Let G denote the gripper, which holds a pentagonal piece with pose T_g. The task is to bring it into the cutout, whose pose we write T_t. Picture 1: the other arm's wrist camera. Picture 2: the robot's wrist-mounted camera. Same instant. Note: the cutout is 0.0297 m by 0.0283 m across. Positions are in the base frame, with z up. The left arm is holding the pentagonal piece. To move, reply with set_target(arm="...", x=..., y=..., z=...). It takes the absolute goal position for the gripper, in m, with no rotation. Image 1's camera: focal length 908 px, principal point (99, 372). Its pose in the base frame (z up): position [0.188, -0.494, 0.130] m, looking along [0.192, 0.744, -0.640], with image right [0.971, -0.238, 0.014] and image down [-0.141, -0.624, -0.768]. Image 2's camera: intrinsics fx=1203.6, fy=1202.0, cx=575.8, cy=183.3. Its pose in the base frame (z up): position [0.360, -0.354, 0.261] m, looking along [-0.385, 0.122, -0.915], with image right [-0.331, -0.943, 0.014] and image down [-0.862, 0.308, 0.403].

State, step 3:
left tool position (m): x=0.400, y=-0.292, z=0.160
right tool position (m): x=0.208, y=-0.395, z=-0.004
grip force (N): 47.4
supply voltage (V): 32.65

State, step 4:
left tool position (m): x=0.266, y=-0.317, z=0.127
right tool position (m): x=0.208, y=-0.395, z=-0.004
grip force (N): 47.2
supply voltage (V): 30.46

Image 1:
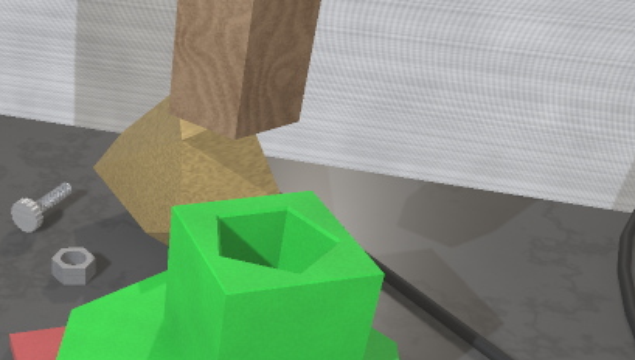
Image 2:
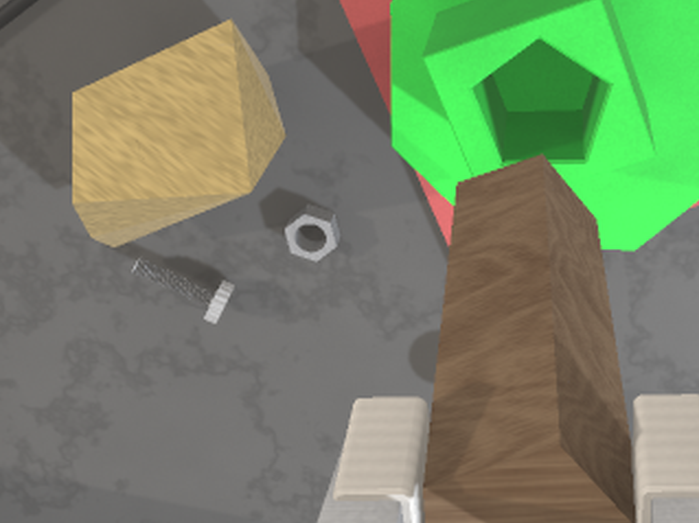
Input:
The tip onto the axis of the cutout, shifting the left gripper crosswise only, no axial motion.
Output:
set_target(arm="left", x=0.277, y=-0.325, z=0.127)

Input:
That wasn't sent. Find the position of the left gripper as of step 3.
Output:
x=0.400, y=-0.292, z=0.160
